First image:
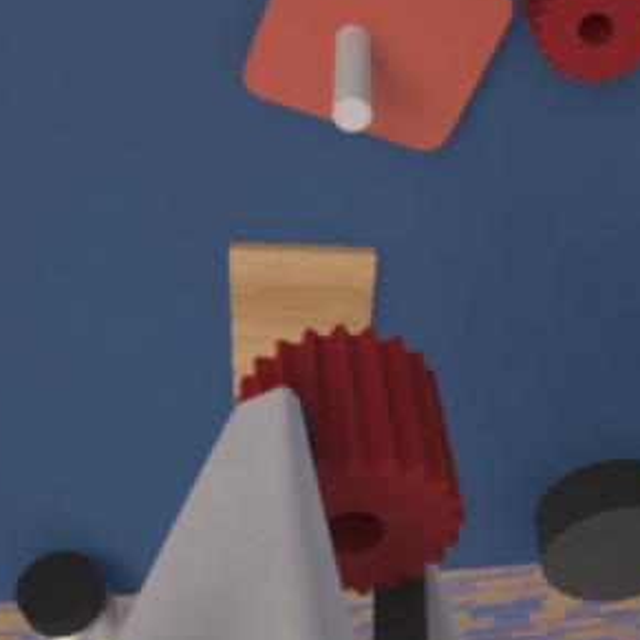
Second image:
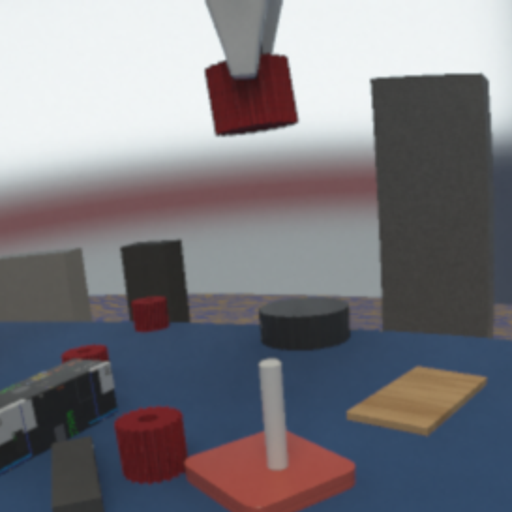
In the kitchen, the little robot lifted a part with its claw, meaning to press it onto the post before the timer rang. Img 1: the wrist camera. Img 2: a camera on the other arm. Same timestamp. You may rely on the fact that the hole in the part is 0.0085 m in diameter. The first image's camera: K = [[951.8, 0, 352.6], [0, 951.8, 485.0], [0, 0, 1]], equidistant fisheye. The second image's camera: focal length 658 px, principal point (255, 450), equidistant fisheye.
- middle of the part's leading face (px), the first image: (337, 401)
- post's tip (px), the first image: (352, 116)
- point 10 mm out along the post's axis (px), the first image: (352, 140)
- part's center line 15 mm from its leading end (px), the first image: (346, 484)
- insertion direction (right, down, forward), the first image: [0.00, -0.77, 0.64]
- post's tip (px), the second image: (269, 361)
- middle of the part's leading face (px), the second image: (257, 128)
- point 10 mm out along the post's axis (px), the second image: (267, 334)
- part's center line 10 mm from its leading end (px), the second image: (252, 100)
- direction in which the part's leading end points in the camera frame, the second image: [0.16, 0.92, 0.36]
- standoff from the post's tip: 81.1 mm
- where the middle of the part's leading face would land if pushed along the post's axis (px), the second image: (276, 361)
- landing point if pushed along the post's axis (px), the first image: (343, 121)
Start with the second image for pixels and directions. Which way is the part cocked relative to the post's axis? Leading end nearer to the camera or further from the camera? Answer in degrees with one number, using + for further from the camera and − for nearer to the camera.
-3
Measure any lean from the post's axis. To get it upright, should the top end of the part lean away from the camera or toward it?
toward
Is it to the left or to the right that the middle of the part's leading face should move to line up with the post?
left
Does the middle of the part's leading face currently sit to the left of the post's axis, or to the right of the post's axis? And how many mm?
2.2 mm right
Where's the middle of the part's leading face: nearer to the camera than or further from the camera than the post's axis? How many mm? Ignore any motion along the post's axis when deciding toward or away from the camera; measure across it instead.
0.2 mm nearer
